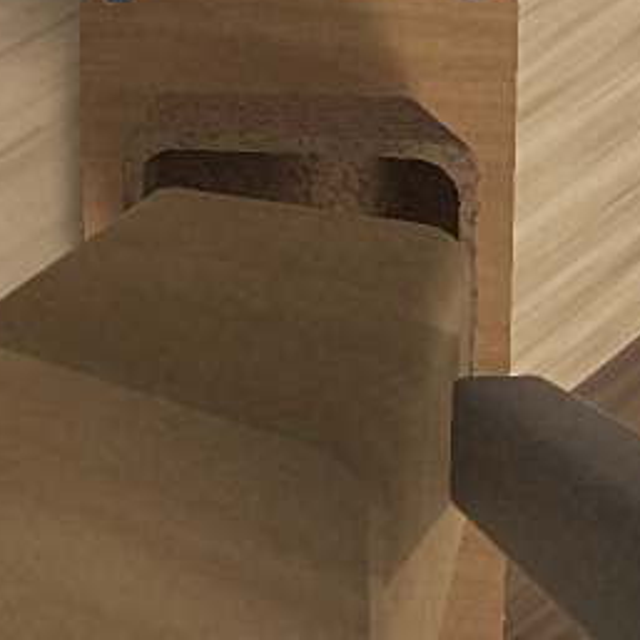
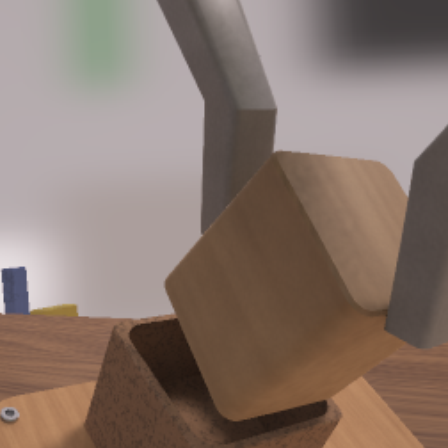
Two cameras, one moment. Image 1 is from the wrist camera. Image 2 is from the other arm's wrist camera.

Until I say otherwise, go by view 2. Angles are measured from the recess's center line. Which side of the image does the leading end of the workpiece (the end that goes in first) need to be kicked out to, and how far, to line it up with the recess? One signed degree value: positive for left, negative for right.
-17°
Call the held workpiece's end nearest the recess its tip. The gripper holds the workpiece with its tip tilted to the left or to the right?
The tip is tilted to the left.
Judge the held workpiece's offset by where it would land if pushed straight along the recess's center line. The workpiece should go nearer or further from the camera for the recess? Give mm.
Nearer, 2 mm.
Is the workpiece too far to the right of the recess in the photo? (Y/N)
Y
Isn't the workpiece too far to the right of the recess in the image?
Yes
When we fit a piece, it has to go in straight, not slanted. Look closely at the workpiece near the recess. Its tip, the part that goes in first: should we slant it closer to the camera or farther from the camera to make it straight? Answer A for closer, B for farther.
A
